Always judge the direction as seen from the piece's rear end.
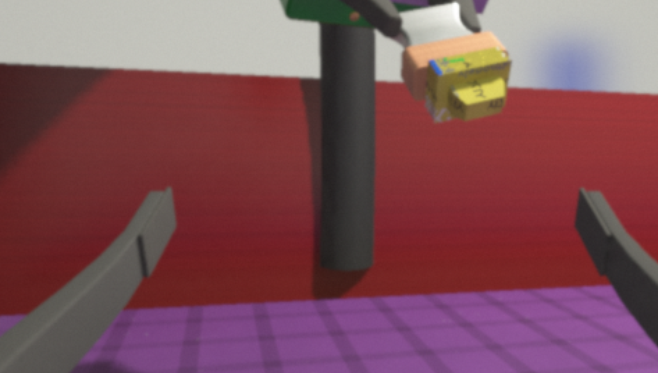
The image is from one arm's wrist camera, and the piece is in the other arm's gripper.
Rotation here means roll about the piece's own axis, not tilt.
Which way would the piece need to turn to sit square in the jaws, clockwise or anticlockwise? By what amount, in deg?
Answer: Anticlockwise, 18.5 degrees
